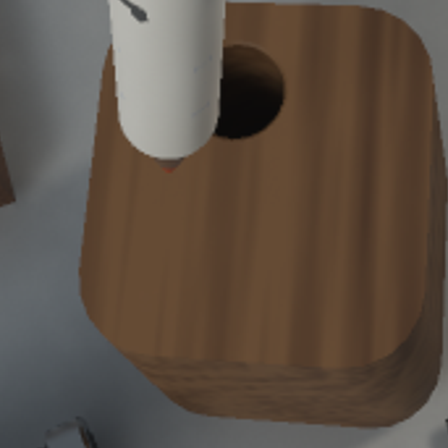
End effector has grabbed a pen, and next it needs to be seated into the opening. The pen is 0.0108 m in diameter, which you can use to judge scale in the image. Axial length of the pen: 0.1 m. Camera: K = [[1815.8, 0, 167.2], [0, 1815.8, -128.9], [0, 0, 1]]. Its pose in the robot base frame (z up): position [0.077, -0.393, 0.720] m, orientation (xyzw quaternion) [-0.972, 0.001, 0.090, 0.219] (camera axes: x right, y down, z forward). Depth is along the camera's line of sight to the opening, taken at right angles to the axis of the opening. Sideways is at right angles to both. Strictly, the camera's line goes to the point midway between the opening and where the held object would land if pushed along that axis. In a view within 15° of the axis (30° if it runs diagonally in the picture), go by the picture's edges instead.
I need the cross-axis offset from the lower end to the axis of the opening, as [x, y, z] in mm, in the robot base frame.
[4.3, 17.2, 0.0]
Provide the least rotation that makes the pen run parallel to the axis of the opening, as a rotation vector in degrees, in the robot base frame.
[1, -10, 0]
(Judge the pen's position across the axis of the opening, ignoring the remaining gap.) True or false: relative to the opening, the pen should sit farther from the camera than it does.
True
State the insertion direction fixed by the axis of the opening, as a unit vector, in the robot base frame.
[0.00, 0.00, -1.00]
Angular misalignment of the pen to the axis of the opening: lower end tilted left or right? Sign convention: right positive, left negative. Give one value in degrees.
-9
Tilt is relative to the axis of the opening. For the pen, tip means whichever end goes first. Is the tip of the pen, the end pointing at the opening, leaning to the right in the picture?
No
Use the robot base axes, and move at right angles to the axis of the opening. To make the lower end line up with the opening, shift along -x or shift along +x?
+x
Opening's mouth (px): (235, 90)
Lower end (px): (169, 169)
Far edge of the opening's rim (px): (213, 49)
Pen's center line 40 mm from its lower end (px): (167, 48)
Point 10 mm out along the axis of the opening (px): (224, 65)
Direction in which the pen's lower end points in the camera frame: [0.00, 0.44, 0.90]
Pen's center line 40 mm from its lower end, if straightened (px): (98, 55)
